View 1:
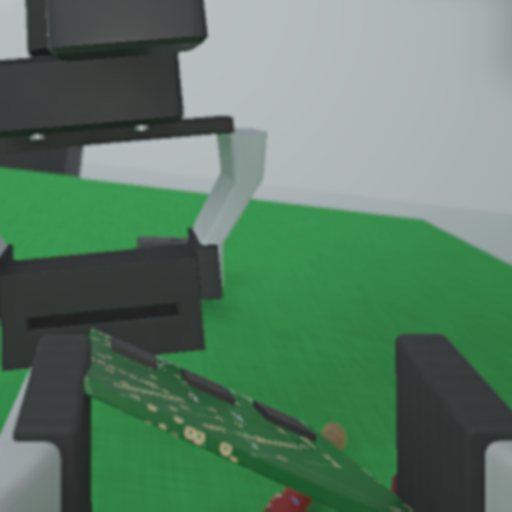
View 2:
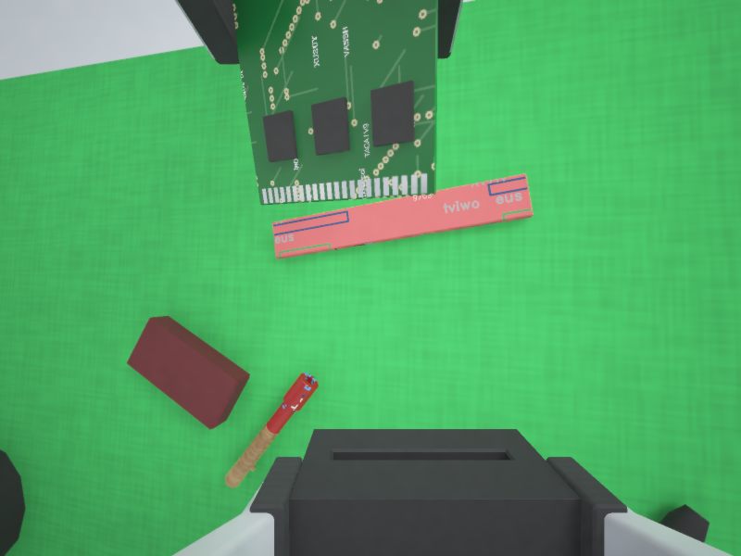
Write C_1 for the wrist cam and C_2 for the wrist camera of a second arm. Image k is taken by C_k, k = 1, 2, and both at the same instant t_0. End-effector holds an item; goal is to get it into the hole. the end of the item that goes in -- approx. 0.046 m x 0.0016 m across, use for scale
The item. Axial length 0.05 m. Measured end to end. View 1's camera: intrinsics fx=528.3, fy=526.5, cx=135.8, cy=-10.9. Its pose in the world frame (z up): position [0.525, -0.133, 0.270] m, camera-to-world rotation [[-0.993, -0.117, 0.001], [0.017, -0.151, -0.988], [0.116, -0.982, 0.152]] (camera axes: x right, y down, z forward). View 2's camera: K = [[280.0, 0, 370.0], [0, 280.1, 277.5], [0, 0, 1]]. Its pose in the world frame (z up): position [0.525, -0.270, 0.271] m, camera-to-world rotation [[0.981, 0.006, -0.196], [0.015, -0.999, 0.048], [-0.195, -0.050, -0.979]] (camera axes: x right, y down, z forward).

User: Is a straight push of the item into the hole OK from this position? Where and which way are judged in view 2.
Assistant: Not yet. Tilt the item's back end 2° right and 14° away from the camera, pivoting on its leading end. Twist it 26° counterclockwise, as seen from its back end. Move the item 21.2 mm right and 10.3 mm away from the camera. Then slide it straight in.
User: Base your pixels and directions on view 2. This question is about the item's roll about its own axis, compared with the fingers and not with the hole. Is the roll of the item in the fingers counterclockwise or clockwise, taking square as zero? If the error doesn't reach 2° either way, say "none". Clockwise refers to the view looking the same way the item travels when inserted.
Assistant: Clockwise
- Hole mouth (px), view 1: (103, 317)
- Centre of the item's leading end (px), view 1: (196, 379)
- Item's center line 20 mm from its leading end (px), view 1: (215, 403)
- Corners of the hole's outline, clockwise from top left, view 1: (27, 319), (178, 304), (179, 315), (28, 331)
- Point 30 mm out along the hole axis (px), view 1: (99, 360)
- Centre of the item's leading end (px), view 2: (335, 200)
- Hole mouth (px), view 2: (420, 454)
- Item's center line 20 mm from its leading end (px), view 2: (327, 103)
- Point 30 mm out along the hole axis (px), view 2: (420, 344)
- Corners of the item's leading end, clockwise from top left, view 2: (261, 205), (432, 194), (434, 194), (266, 204)
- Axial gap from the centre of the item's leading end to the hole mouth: 65.9 mm
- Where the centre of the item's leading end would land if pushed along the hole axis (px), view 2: (336, 480)
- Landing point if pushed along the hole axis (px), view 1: (168, 278)
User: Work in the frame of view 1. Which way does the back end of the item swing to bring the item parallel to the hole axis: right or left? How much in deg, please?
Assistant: 3° left
